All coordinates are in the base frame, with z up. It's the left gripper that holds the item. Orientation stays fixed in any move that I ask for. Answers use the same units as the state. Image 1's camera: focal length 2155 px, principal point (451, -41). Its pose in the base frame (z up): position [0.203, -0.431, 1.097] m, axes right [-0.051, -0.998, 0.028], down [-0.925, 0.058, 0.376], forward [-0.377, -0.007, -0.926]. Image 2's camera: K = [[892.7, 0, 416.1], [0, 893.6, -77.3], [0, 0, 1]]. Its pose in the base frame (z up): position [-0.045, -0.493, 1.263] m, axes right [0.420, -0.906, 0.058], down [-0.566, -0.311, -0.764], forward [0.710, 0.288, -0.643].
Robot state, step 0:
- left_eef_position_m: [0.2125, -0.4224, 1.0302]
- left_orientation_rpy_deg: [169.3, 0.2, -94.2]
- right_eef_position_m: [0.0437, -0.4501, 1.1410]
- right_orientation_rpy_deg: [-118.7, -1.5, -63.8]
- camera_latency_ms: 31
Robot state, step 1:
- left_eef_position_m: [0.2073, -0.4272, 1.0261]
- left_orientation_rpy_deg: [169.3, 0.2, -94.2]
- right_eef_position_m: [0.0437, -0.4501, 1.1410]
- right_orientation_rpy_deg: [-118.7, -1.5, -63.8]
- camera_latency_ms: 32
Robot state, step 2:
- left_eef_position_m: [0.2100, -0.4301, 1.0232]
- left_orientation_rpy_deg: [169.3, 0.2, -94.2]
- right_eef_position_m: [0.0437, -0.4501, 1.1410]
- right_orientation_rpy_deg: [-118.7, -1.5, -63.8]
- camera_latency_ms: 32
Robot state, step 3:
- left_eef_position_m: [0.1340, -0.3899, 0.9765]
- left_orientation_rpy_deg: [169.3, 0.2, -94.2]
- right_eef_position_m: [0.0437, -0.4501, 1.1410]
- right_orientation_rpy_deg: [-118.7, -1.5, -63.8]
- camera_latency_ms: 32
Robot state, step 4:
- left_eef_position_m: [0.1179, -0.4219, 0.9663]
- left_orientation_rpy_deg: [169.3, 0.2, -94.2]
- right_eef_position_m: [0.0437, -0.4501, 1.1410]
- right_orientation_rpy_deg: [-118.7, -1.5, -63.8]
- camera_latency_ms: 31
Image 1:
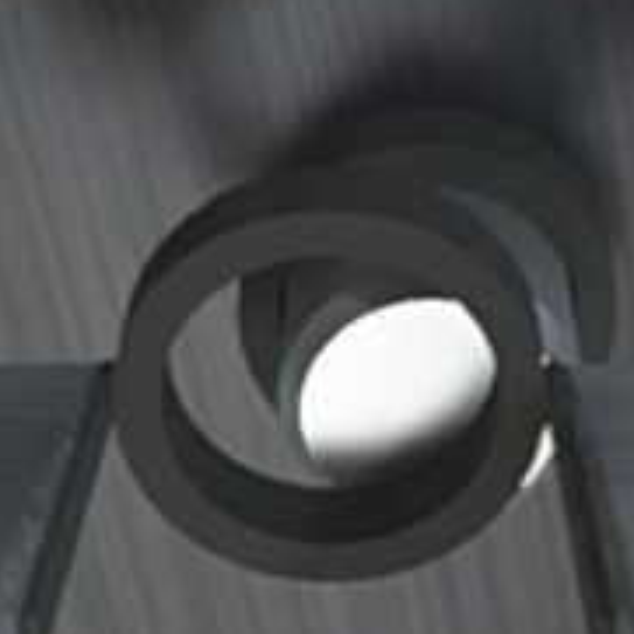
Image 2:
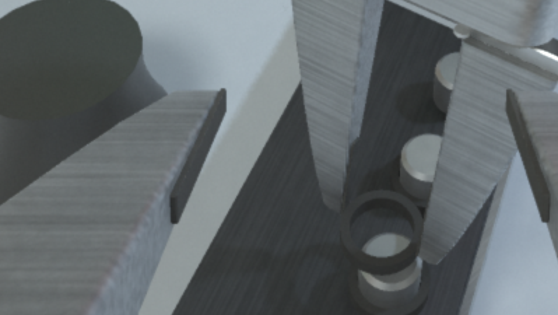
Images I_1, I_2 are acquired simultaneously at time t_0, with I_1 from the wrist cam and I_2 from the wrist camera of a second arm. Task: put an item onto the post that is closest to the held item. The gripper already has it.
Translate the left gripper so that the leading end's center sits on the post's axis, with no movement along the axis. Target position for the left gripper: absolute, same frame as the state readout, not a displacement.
[0.1119, -0.4288, 0.9663]
